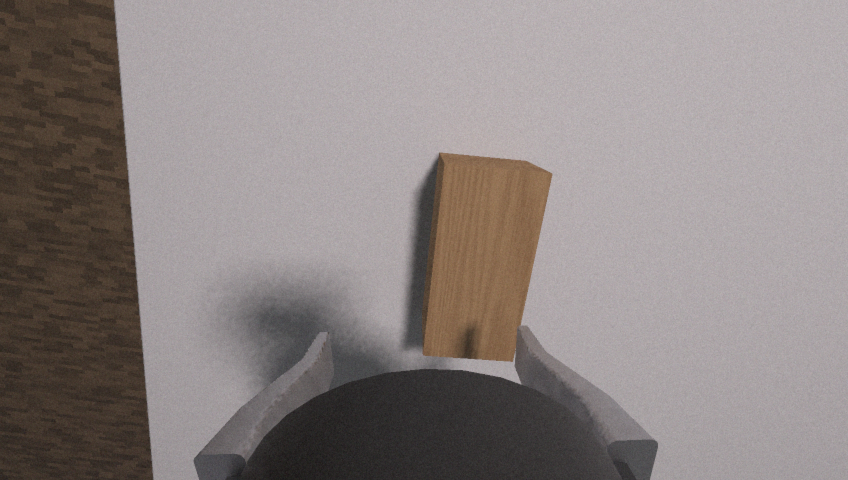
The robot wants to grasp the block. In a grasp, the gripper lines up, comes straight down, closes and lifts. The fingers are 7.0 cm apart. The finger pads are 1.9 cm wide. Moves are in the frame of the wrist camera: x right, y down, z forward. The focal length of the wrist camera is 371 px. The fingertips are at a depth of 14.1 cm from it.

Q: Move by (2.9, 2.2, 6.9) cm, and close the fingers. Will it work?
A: No.

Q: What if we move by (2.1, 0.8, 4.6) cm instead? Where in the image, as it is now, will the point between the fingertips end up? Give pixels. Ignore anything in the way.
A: (466, 338)

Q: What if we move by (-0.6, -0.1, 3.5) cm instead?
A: (410, 325)

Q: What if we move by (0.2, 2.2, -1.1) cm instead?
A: (429, 420)

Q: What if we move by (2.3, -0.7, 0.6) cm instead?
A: (482, 329)

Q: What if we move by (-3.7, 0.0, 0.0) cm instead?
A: (326, 350)
